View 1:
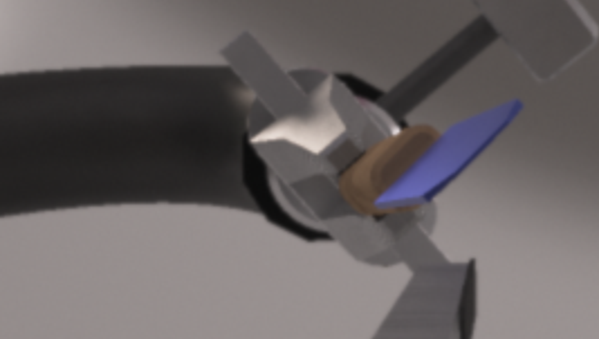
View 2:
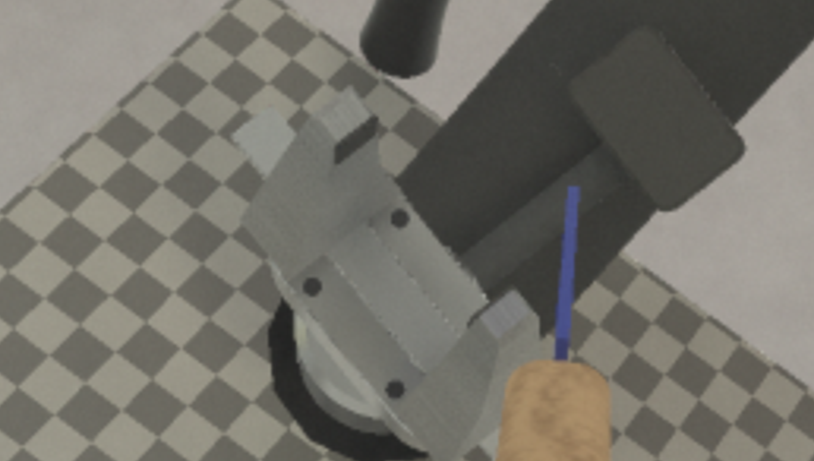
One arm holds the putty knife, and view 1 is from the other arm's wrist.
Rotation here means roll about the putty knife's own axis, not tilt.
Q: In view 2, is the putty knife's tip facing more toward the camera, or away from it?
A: Away
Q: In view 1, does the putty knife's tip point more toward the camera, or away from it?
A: Toward
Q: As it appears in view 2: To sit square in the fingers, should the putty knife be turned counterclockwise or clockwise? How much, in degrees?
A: Counterclockwise, 4°
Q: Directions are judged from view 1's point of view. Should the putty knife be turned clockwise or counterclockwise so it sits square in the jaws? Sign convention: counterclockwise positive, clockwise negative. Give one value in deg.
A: -4
